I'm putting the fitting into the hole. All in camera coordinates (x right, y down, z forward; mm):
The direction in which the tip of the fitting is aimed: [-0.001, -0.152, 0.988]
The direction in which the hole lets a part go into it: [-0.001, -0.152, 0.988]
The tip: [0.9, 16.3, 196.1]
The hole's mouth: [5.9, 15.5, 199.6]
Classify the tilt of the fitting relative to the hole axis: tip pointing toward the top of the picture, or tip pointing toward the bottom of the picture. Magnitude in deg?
0°
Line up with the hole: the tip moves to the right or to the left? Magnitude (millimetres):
right, 5.1 mm
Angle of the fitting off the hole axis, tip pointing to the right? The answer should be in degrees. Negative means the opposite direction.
0
